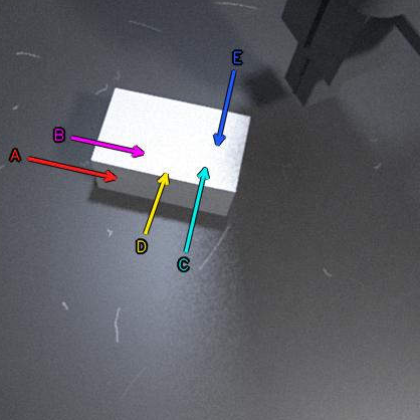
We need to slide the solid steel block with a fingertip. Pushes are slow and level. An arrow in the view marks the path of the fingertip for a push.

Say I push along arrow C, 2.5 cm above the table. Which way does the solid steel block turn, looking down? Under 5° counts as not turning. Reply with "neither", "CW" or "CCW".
CCW
